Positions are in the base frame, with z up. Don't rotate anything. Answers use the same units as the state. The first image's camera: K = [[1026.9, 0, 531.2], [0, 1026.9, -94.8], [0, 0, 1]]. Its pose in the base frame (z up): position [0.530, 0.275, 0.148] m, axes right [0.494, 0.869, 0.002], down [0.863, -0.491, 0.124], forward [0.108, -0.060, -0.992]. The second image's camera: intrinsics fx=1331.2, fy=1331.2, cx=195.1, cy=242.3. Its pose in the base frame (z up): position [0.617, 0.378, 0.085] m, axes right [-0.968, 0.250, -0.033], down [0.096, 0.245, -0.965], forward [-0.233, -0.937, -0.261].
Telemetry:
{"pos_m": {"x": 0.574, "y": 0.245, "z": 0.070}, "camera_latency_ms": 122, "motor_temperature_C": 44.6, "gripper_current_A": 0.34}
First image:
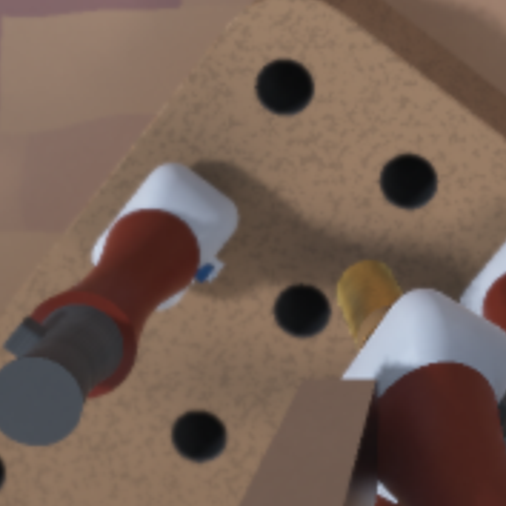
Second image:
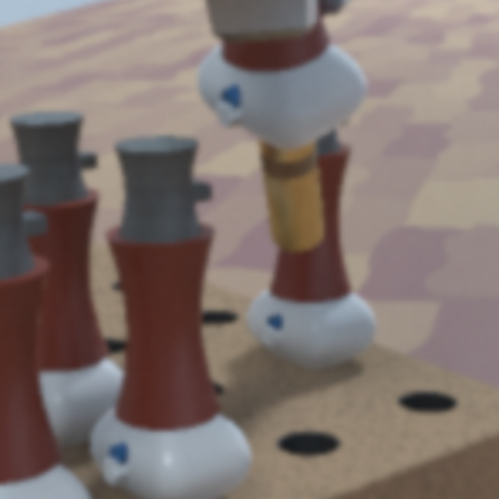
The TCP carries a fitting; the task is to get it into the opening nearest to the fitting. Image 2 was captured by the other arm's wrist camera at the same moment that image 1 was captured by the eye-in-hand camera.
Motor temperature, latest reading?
44.6 C
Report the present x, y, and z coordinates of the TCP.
{"x": 0.574, "y": 0.245, "z": 0.070}
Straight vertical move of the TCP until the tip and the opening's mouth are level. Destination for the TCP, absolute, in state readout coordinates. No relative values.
{"x": 0.574, "y": 0.245, "z": 0.044}
